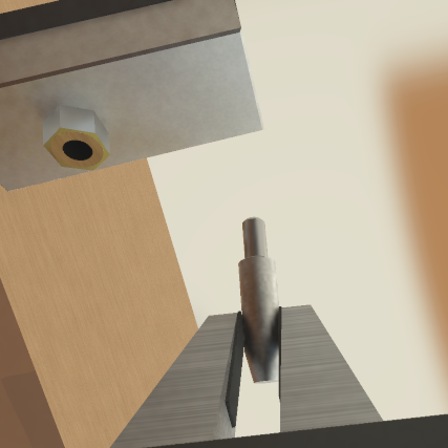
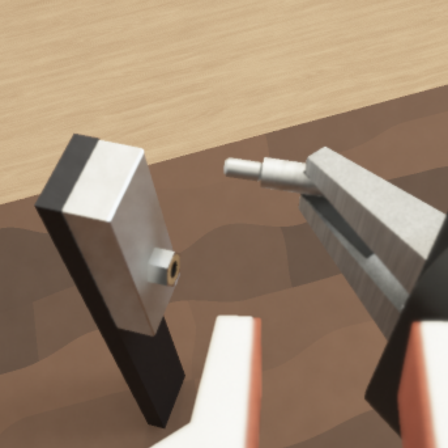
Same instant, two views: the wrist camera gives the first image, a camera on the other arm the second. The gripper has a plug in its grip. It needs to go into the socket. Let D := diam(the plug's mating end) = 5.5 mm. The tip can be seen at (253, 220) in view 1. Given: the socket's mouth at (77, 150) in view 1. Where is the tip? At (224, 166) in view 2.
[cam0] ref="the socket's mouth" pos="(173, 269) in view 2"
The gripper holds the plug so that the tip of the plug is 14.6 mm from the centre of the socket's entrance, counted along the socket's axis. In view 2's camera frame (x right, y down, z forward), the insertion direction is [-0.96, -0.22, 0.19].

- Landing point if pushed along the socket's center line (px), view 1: (242, 174)
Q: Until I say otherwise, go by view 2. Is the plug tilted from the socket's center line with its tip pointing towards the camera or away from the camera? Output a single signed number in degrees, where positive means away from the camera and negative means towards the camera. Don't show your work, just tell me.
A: -12
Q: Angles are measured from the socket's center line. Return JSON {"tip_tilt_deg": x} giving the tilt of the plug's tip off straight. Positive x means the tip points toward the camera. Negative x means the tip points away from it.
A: {"tip_tilt_deg": 12}
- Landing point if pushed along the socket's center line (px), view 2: (177, 157)
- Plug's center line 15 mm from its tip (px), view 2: (276, 174)
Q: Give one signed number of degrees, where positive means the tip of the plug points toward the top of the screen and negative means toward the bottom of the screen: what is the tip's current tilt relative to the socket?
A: -4
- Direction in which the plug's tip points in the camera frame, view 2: [-0.99, -0.14, -0.02]
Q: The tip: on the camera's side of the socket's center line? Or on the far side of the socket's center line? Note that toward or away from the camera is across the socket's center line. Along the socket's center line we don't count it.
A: Camera's side
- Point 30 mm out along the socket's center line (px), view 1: (82, 269)
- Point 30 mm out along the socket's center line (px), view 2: (264, 290)
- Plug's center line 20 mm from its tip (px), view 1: (259, 299)
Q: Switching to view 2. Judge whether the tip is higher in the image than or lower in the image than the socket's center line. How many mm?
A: 33 mm higher
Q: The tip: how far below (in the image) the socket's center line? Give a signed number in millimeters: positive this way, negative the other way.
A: -33
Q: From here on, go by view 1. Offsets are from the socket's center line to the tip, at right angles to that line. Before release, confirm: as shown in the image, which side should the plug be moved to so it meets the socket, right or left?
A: Left
